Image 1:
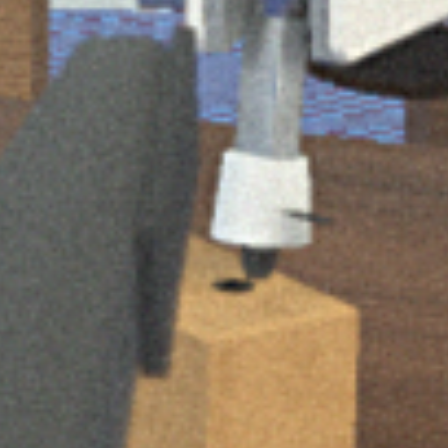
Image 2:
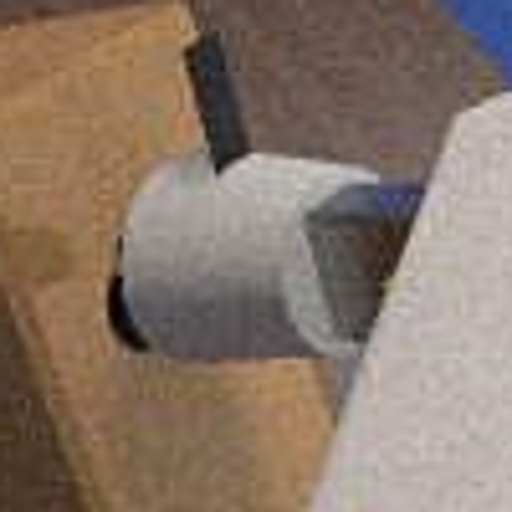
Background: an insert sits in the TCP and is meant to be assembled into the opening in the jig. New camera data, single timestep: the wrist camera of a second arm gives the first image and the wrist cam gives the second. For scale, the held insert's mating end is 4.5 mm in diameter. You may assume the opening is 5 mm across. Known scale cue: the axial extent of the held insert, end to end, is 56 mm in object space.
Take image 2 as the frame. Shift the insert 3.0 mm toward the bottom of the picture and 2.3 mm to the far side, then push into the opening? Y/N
No. Tilt the insert's back end 7° toward the top of the picture and 5° to the far side, pivoting on its leading end. Then make that move, and slide it straight in.
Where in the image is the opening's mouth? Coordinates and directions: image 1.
(233, 286)
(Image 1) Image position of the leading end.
(257, 278)
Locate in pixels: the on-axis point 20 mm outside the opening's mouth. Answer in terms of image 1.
(236, 128)
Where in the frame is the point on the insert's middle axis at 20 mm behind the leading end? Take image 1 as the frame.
(269, 115)
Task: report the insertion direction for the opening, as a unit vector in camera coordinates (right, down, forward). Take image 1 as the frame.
[-0.03, 0.97, 0.25]
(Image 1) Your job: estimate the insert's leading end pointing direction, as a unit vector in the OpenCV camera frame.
[-0.08, 0.99, 0.11]
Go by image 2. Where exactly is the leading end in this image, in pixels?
(133, 251)
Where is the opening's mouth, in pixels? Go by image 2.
(139, 303)
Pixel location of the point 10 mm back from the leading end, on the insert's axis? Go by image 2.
(271, 257)
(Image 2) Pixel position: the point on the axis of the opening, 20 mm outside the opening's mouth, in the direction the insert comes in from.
(436, 272)
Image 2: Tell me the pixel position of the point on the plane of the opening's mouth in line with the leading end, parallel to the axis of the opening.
(108, 254)
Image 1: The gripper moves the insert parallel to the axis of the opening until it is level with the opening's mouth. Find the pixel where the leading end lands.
(257, 292)
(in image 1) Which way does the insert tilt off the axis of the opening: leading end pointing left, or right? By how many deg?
3° left
